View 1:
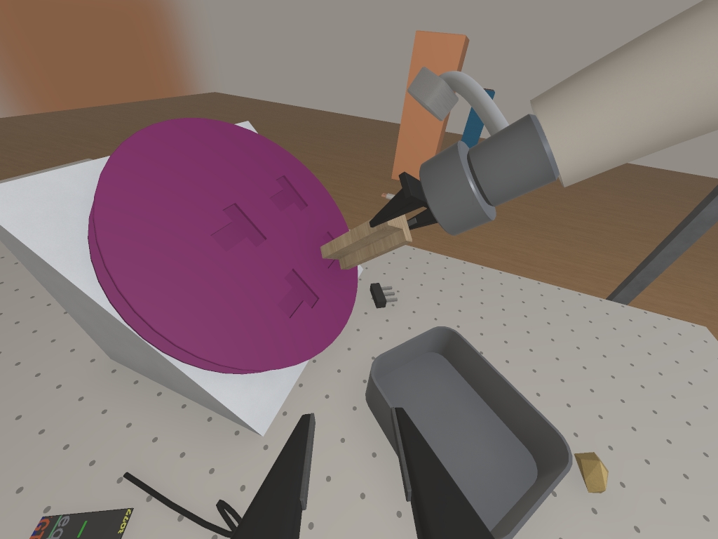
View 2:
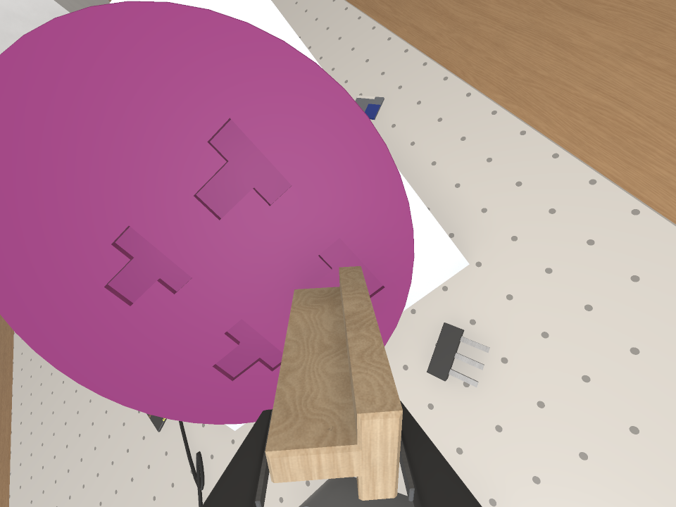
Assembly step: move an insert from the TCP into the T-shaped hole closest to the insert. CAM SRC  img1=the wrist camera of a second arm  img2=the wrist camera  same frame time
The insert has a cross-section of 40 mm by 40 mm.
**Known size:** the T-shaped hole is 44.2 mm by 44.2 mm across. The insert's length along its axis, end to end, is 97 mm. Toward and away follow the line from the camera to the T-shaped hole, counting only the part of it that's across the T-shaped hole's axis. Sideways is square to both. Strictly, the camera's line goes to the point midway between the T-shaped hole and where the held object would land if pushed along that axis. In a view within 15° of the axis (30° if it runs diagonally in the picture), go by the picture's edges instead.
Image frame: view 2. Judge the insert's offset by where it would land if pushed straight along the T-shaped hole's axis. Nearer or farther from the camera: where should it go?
nearer

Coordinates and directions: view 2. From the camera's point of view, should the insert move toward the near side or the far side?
Toward the near side.

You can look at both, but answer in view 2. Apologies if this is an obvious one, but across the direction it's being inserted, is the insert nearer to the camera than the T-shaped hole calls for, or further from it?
further

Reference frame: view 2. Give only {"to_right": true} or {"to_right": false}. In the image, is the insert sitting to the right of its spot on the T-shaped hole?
{"to_right": false}

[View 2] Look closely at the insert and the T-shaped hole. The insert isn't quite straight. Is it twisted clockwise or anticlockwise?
clockwise

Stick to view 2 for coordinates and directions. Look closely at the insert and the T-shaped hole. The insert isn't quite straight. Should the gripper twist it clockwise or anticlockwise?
anticlockwise

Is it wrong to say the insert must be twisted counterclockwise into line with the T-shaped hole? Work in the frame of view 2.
No
